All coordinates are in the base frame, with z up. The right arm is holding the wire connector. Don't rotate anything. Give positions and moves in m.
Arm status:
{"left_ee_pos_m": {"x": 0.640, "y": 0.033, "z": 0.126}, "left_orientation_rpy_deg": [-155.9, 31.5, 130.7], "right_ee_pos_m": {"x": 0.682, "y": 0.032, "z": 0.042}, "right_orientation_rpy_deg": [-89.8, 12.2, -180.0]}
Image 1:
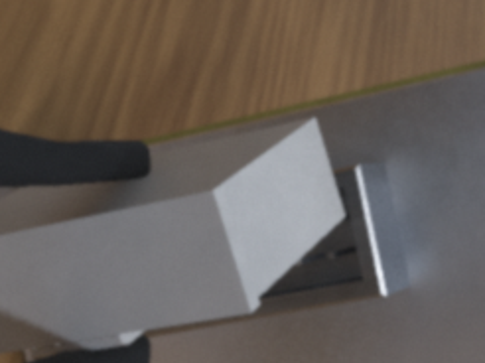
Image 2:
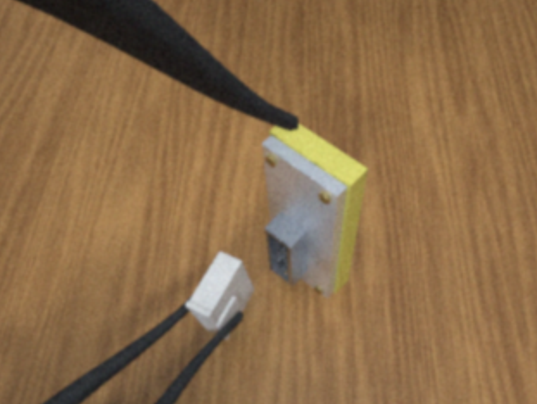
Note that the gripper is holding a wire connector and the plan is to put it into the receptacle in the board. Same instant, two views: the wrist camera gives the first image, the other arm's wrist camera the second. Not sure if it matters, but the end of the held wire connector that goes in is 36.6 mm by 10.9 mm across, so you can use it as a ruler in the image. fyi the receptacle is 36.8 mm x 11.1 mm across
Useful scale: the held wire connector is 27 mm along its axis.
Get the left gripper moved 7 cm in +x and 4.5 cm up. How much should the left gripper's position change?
{"x": 0.070, "y": 0.000, "z": 0.045}
